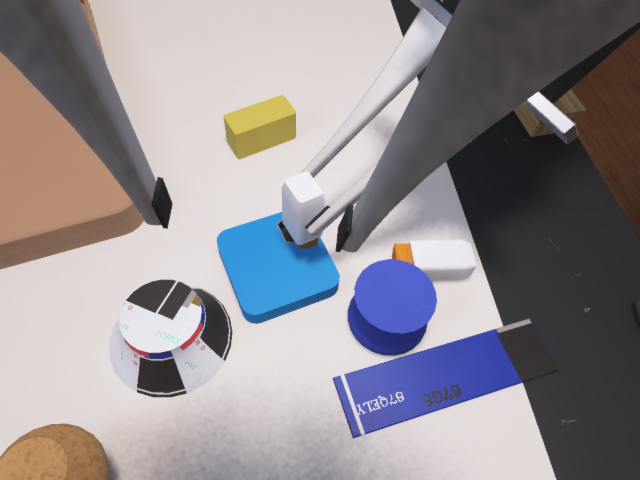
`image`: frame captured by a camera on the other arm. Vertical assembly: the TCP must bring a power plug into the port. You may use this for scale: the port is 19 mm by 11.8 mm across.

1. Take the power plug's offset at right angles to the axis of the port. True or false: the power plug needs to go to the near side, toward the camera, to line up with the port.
False
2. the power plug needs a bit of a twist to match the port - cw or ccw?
cw
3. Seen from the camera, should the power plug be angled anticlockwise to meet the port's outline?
No
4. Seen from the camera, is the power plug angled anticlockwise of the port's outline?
Yes
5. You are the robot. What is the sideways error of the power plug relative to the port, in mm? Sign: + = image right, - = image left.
+6.6 mm
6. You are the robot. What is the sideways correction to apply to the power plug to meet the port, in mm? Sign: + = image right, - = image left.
-6.6 mm
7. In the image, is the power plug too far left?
No
